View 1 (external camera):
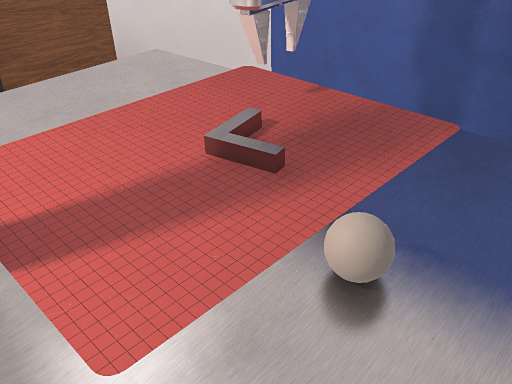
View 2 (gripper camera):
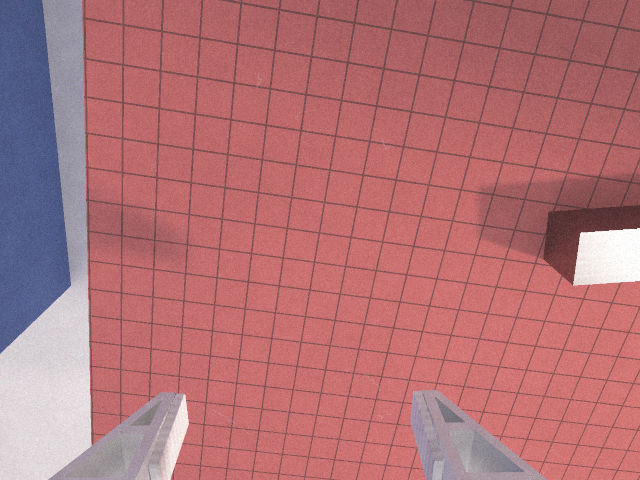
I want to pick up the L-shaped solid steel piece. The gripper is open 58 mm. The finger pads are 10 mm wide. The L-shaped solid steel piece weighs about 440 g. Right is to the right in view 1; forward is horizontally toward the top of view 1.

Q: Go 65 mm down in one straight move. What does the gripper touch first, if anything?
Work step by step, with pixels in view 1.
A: Path of the gripper's tip: (277, 56) to (276, 105)
Height above the table: 55 mm to -9 mm
After 56 mm, a finger hits the table at (267, 106).
Answer: The table
